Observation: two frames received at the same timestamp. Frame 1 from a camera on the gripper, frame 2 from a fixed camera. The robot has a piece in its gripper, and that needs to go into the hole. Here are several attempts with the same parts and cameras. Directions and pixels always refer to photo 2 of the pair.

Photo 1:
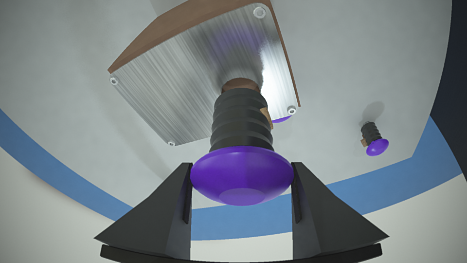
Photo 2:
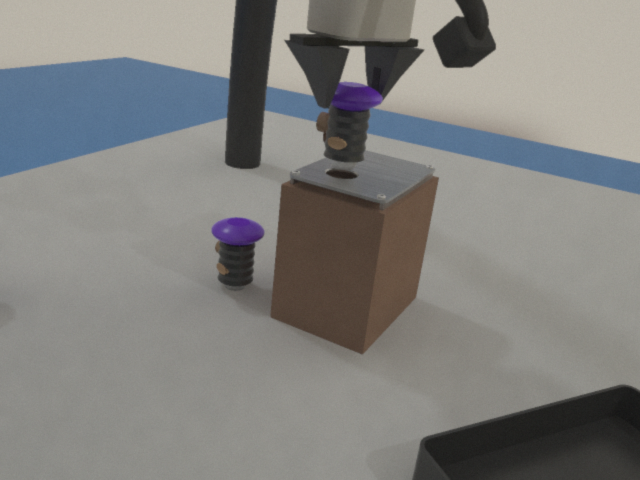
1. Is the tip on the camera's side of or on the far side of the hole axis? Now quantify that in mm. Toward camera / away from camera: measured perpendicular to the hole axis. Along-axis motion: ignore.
0 mm
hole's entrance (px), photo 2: (341, 173)
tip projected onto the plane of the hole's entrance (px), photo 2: (341, 173)
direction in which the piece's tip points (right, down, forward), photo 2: [-0.10, 0.91, 0.40]

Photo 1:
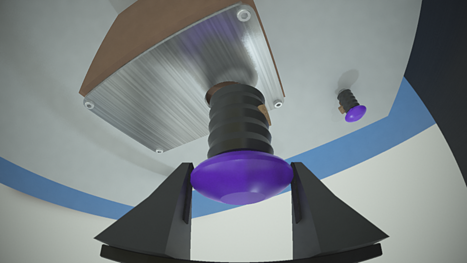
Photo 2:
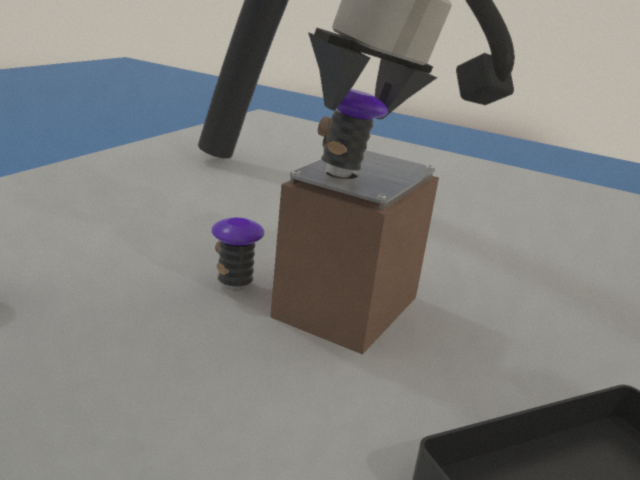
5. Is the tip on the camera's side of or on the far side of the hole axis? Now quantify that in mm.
camera's side, 7 mm
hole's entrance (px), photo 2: (341, 173)
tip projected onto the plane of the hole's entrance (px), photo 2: (337, 175)
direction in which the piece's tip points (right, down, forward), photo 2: [-0.25, 0.91, 0.33]
